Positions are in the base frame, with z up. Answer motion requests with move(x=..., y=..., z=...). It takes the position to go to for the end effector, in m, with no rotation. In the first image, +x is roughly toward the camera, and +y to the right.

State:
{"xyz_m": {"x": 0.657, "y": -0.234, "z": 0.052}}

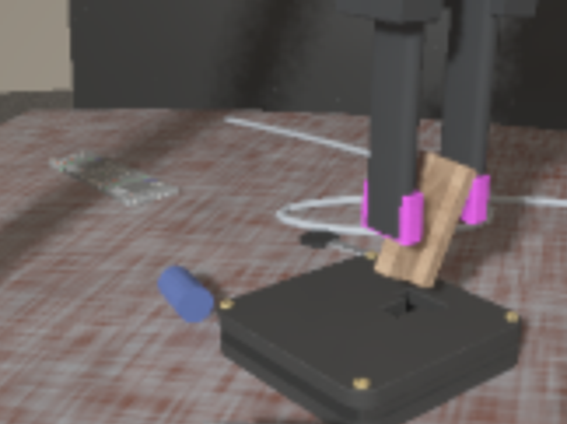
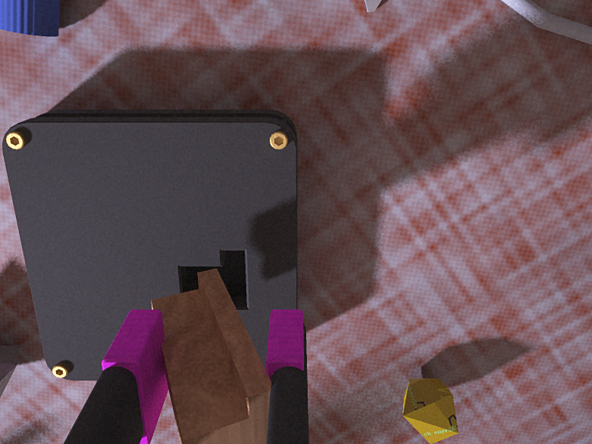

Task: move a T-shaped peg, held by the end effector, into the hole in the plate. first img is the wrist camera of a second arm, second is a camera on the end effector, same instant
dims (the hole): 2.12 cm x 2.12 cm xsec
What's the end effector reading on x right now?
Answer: 0.657 m
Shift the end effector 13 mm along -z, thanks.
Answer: move(x=0.657, y=-0.234, z=0.039)
